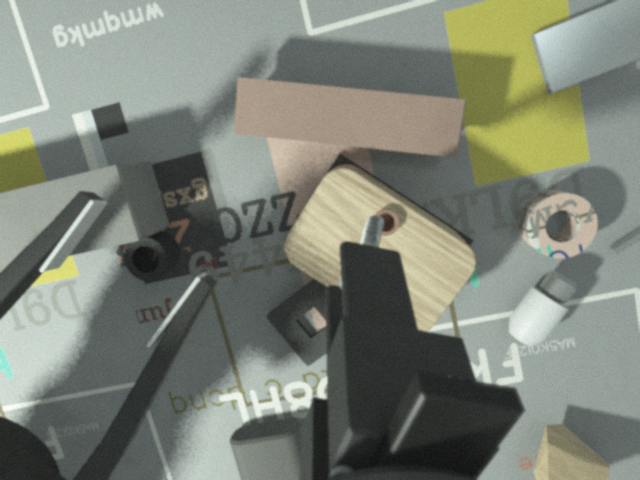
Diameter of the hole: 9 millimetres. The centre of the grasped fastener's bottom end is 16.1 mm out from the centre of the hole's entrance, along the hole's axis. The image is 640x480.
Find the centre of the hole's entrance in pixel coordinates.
[385, 222]
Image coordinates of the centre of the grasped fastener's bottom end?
[375, 222]
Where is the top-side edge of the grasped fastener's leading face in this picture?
[375, 214]
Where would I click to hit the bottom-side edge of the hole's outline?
[385, 232]
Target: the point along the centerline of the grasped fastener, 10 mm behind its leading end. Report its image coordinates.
[372, 233]
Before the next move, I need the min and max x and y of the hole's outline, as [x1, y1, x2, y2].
[376, 213, 395, 232]
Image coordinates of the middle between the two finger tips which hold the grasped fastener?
[361, 272]
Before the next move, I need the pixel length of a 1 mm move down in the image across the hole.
2.1
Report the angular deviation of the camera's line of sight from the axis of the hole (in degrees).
10
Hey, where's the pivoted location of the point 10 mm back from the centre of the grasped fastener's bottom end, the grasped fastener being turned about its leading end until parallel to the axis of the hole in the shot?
[375, 226]
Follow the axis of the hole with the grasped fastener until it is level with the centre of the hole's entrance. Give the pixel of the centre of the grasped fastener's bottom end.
[374, 216]
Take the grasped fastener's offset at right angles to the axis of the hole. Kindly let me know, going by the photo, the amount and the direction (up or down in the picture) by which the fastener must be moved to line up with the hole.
Down, 2.9 mm
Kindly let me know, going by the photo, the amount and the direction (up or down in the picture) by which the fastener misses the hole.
Up, 2.9 mm
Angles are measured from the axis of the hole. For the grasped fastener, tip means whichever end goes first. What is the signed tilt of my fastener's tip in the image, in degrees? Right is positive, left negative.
7°
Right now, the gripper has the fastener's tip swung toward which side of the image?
Right
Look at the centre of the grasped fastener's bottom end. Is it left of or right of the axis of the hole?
Left
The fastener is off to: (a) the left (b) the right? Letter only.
a
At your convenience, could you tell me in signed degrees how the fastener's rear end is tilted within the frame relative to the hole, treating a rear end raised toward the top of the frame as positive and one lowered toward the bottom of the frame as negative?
-19°
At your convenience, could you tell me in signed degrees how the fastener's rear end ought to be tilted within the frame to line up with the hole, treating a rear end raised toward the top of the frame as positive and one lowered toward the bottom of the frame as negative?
+19°
